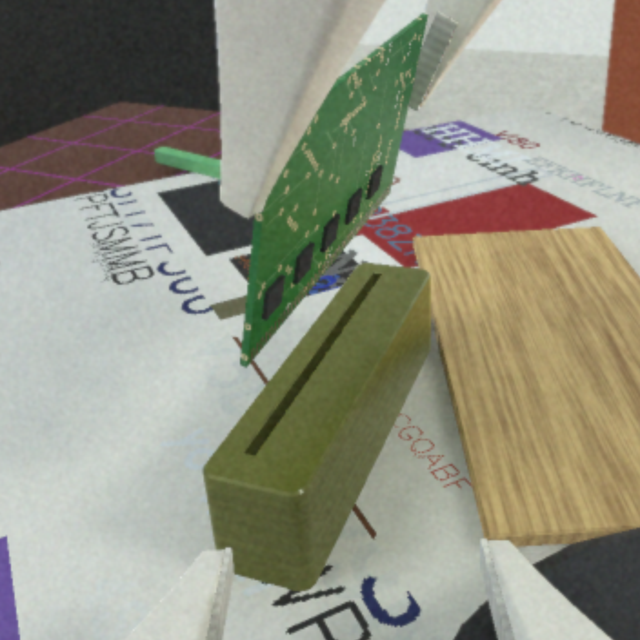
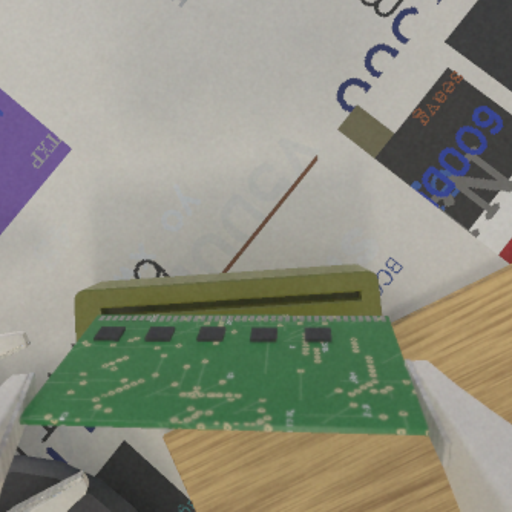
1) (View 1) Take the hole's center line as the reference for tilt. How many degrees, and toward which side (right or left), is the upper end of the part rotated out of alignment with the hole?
11° to the right
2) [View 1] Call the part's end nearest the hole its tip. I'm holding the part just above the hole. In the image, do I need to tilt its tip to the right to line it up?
Yes
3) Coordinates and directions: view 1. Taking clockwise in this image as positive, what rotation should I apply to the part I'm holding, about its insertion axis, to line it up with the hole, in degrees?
-2°
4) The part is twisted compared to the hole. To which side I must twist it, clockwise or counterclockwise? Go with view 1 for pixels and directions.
Counterclockwise
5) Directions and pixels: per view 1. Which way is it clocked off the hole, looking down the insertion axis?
Clockwise
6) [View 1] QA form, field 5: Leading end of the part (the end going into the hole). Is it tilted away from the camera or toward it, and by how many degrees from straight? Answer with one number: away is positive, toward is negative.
10°
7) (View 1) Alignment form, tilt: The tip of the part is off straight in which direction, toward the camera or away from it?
The tip is off straight by 10° away from the camera.
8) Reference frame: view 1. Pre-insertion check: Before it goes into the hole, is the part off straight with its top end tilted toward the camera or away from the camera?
Its top end is tilted 10° toward the camera.
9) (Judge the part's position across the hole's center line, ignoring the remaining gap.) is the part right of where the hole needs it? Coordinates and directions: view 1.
yes
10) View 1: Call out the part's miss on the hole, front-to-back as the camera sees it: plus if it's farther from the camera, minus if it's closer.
+2.9 mm
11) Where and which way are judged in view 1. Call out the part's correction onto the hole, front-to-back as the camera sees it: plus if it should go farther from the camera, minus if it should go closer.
-2.9 mm
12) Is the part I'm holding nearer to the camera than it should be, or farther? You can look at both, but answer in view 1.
It's farther than it should be.
